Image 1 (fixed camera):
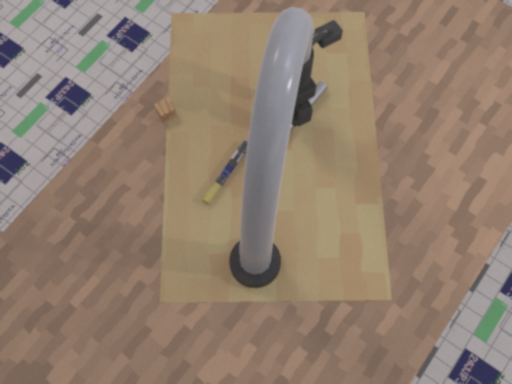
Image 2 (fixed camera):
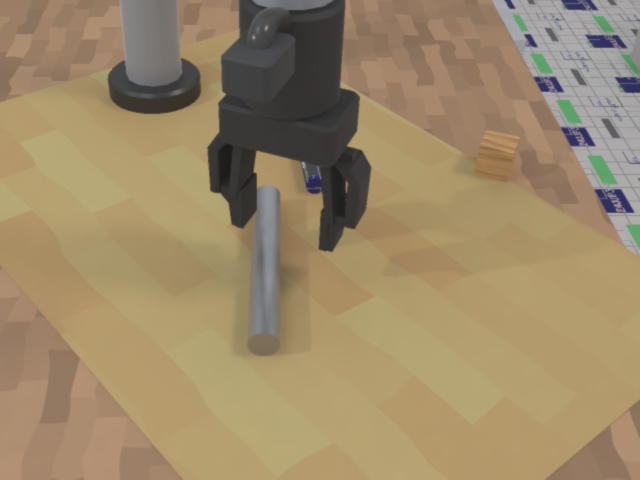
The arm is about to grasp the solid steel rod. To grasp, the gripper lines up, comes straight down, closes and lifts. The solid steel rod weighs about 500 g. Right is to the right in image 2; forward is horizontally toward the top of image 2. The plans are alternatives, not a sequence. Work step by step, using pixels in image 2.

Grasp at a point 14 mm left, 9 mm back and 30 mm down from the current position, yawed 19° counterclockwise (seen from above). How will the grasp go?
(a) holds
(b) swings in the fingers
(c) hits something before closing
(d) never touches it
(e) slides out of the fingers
Open fingertips: [226, 266] and [305, 270]
Their height above the table: 5 mm
Way in: clear.
The fingers overlap it by 17 mm from their tips.
Width at the pads: 22 mm
Once gripped, the pads press on it head-on.
Weight: about 500 g
Center of mass: [265, 262], 0 mm horizontally from the middle of where it's gripped
The pads can hold that.
Answer: a

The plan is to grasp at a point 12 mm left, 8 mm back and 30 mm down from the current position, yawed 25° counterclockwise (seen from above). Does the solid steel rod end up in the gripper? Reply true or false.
Open fingertips: [230, 267] and [309, 266]
Their height above the table: 6 mm
Way in: clear.
The fingers overlap it by 16 mm from their tips.
Width at the pads: 21 mm
Once gripped, the pads press on it head-on.
Weight: about 500 g
Center of mass: [265, 262], 1 mm horizontally from the middle of where it's gripped
The pads can hold that.
Answer: true

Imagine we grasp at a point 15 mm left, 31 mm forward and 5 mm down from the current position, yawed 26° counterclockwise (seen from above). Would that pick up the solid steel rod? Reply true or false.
Open fingertips: [229, 210] and [307, 209]
Their height above the table: 30 mm
Way in: clear.
Between the pads: nothing. They close 8 mm short of it.
Answer: false

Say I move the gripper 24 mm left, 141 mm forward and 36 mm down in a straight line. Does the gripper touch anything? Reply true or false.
Path of the gripper's tip: [286, 229] to [264, 163]
Height above the table: 36 mm to 0 mm
After 100 mm, a finger hits the marker at [309, 180].
Answer: true

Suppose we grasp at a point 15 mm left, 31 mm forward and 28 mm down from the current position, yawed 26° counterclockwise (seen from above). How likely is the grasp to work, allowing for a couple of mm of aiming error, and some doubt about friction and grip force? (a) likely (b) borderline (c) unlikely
Open fingertips: [230, 233] and [305, 232]
Their height above the table: 7 mm
Way in: clear.
The fingers overlap it by 15 mm from their tips.
Width at the pads: 22 mm
Once gripped, the pads press on it head-on.
Weight: about 500 g
Center of mass: [265, 262], 40 mm horizontally from the middle of where it's gripped
The pads can hold that.
Answer: a

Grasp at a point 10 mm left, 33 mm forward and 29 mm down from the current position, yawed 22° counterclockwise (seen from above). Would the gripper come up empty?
Open fingertips: [236, 231] and [311, 233]
Their height above the table: 7 mm
Way in: clear.
The fingers overlap it by 15 mm from their tips.
Width at the pads: 21 mm
Once gripped, the pads press on it head-on.
Weight: about 500 g
Center of mass: [265, 262], 41 mm horizontally from the middle of where it's gripped
The pads can hold that.
Answer: No

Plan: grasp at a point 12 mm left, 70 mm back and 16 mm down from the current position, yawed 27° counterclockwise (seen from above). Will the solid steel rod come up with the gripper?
Open fingertips: [222, 312] and [309, 308]
Their height above the table: 19 mm
Way in: clear.
The fingers overlap it by 3 mm from their tips.
They meet a corner or a slope.
That's too steep for friction to hold.
Answer: No

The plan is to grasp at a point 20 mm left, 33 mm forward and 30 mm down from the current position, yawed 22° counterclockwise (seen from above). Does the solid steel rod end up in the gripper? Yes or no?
Open fingertips: [224, 232] and [299, 234]
Their height above the table: 5 mm
Way in: clear.
The fingers overlap it by 17 mm from their tips.
Width at the pads: 22 mm
Once gripped, the pads press on it head-on.
Weight: about 500 g
Center of mass: [265, 262], 42 mm horizontally from the middle of where it's gripped
The pads can hold that.
Answer: Yes
